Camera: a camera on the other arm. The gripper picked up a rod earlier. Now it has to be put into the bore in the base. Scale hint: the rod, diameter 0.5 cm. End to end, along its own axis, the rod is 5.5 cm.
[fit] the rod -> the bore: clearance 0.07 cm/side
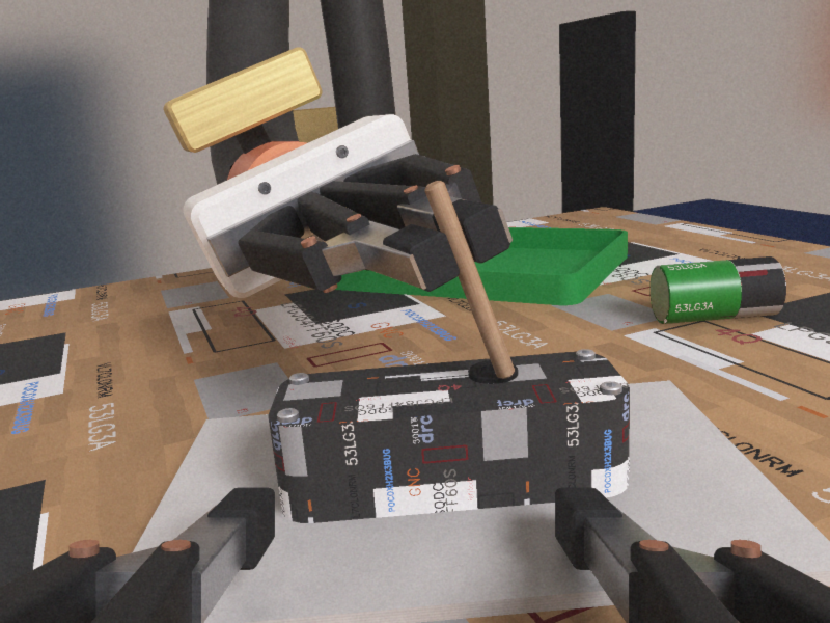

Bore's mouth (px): (492, 368)
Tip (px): (506, 375)
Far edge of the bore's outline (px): (492, 364)
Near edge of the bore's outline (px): (492, 373)
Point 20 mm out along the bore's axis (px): (489, 298)
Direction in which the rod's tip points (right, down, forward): [0.36, 0.86, 0.36]
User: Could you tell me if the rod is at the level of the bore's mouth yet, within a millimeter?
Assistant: Yes
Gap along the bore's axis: 0.7 mm
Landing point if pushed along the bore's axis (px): (506, 377)
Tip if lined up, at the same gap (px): (492, 366)
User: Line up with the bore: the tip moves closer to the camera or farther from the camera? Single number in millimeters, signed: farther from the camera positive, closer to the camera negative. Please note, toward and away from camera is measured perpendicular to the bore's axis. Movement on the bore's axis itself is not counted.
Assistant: 6.6
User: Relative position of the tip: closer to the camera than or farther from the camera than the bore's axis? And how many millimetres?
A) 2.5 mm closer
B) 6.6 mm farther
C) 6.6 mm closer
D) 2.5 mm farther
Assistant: C
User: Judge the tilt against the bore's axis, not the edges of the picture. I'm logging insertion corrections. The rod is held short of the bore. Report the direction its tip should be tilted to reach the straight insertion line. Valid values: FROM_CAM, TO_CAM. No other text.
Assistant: TO_CAM
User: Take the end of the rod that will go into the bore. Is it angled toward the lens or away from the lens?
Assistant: Away from the lens
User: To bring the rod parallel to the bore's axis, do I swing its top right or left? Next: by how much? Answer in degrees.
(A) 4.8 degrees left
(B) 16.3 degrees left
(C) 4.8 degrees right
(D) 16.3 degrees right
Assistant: D
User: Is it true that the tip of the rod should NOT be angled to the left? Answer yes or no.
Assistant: no
